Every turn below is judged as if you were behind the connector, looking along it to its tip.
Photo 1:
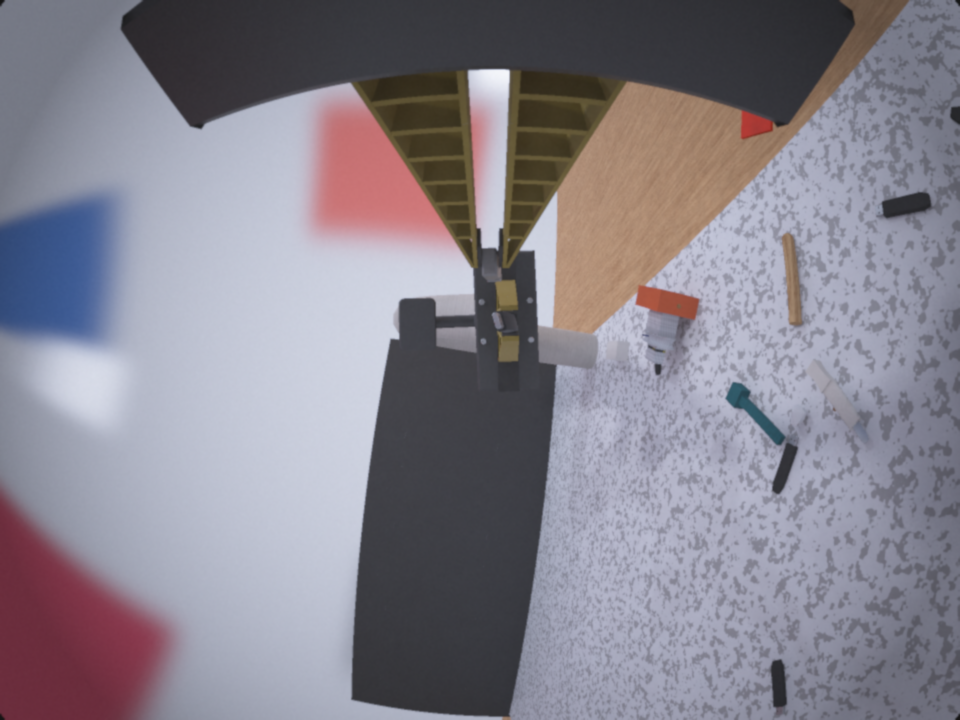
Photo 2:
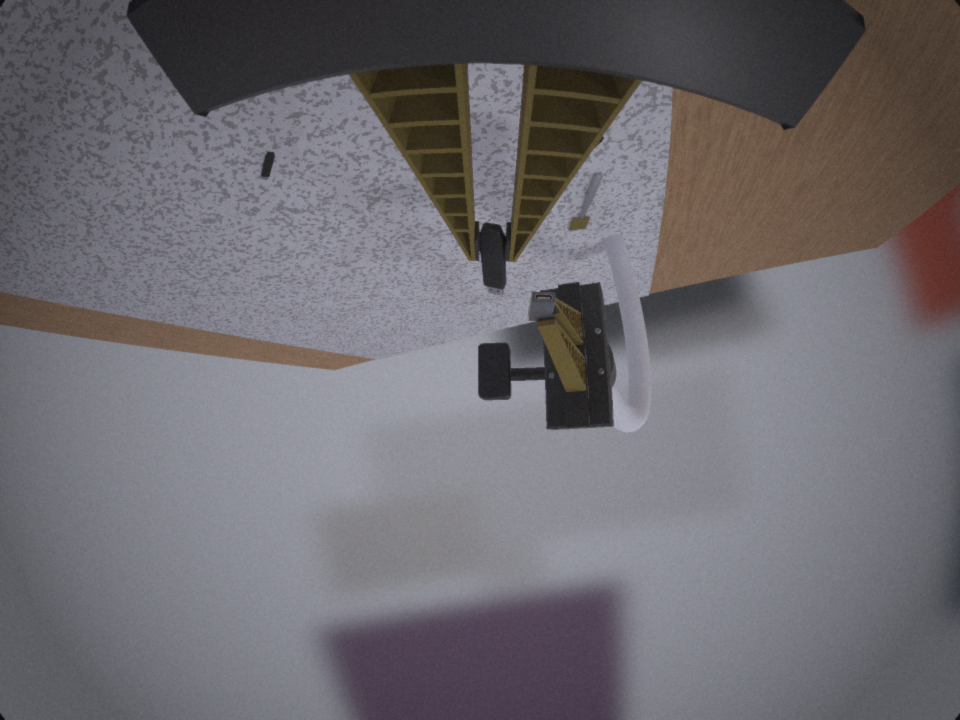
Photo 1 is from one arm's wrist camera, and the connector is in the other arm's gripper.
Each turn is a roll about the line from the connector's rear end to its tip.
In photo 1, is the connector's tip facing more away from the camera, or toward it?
toward
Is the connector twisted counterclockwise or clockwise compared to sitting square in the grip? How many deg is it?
clockwise, 15°
